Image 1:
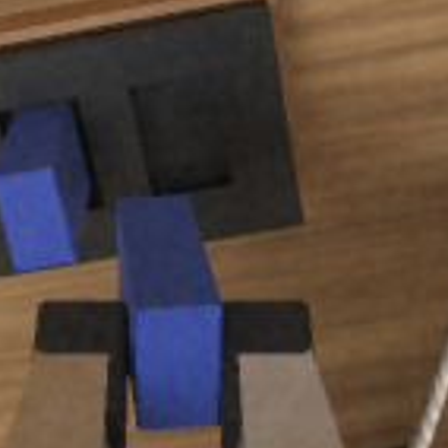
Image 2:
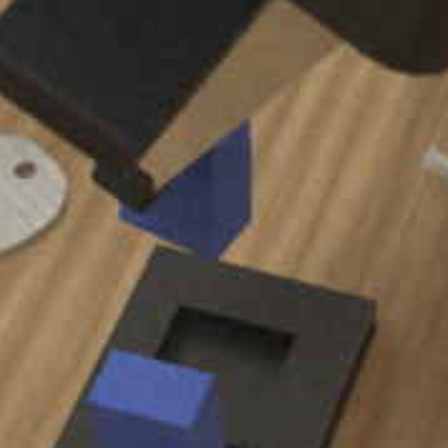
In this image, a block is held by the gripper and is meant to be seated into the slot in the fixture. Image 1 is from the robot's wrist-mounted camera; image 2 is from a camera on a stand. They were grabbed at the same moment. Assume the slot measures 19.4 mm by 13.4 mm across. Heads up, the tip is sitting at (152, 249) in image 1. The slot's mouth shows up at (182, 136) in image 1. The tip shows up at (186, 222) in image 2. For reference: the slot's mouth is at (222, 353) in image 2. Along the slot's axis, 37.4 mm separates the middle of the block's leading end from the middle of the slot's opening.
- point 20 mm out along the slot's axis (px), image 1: (183, 188)
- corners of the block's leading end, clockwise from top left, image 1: (116, 197), (187, 193), (187, 298), (118, 302)
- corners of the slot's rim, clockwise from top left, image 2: (179, 304), (297, 334), (266, 405), (146, 372)
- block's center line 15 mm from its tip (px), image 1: (165, 309)
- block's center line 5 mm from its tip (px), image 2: (185, 196)
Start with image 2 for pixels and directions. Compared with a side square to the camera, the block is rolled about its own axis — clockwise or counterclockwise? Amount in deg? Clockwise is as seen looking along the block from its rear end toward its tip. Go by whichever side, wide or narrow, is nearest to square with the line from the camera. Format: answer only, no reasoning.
35° clockwise
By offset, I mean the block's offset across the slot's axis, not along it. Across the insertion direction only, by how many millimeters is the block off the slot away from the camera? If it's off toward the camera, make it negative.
-4 mm
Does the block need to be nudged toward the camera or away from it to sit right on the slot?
Away from it
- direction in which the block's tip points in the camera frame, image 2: [-0.07, 0.66, 0.74]
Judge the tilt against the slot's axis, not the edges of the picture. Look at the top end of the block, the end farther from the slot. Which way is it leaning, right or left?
Right
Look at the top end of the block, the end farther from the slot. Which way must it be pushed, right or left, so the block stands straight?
Left
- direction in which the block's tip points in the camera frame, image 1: [-0.12, -0.40, 0.91]
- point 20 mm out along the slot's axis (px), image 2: (209, 275)
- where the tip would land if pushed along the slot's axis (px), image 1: (156, 140)
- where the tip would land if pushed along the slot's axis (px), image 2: (212, 375)
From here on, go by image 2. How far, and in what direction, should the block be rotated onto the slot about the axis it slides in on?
11 degrees counterclockwise
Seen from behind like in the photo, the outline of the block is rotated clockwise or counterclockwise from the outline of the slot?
clockwise
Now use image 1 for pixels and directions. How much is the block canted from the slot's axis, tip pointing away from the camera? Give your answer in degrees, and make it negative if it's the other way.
0
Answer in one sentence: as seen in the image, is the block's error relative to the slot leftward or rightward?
Its error is leftward.
